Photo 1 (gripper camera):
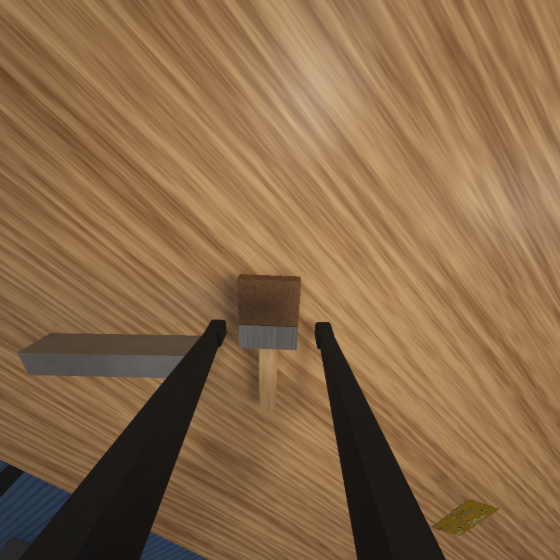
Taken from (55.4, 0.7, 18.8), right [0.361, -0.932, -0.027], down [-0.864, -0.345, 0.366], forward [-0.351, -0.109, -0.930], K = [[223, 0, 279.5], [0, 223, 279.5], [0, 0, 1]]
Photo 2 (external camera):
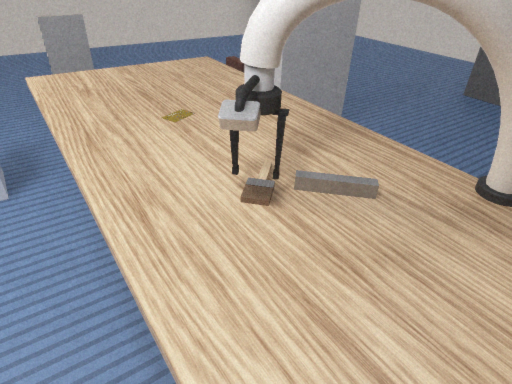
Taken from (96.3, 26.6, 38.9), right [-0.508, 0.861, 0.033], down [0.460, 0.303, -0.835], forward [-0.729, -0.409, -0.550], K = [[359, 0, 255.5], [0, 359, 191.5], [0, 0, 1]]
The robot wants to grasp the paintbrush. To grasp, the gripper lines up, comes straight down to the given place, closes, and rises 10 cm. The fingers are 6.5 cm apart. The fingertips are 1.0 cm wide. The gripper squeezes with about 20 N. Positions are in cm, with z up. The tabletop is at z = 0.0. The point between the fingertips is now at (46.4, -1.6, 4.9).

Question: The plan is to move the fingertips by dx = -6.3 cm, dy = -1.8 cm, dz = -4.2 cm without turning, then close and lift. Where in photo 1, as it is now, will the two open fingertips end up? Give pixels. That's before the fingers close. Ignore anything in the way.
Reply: (236, 358) and (300, 359)

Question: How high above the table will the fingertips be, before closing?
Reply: 0.7 cm

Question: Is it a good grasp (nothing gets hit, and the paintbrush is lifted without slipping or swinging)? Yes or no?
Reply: Yes

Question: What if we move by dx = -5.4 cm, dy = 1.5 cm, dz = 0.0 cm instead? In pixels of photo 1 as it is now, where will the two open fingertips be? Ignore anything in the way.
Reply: (190, 372) and (270, 375)

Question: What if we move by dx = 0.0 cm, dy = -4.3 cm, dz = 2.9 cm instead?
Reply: (279, 373) and (382, 376)

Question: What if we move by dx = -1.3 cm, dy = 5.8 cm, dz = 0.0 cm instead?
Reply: (145, 315) and (234, 317)

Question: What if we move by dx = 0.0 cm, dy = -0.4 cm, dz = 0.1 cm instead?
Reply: (231, 329) and (319, 331)

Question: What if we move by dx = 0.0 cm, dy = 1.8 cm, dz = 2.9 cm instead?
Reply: (185, 343) and (292, 346)

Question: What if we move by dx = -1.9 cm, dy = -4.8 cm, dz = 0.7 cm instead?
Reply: (277, 371) and (363, 373)
